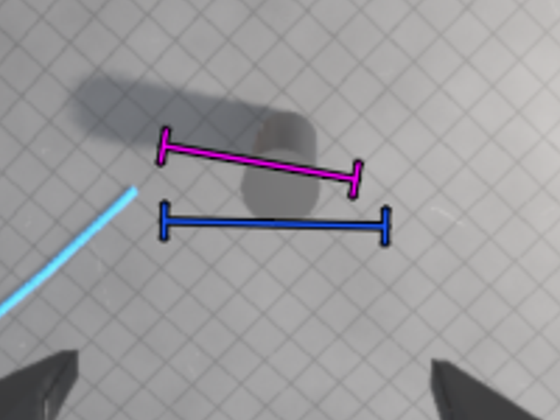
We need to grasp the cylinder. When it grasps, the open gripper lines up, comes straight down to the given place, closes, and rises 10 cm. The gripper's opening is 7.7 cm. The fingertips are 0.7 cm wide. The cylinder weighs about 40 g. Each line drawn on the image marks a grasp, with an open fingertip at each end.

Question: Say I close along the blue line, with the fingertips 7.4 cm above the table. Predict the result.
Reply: It slips out as the fingers close.
